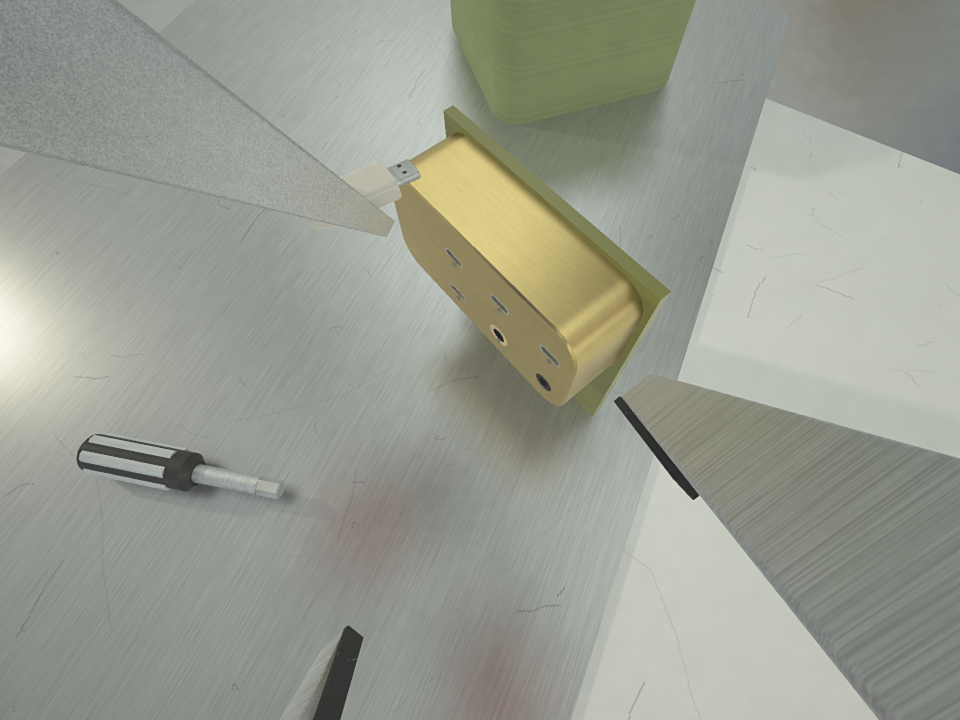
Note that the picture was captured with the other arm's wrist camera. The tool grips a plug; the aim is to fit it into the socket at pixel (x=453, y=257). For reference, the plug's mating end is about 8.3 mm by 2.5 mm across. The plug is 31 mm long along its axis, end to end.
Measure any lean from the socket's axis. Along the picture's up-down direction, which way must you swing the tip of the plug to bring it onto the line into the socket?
Upward
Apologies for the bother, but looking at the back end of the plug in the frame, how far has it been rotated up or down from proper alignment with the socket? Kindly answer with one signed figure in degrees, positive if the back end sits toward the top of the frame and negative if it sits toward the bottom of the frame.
+7°
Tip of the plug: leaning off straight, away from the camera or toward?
Toward
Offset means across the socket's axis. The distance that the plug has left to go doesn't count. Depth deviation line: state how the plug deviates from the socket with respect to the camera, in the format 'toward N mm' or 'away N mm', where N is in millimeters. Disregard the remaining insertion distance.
toward 33.5 mm
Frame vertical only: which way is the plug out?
Toward the top
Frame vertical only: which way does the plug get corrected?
Toward the bottom
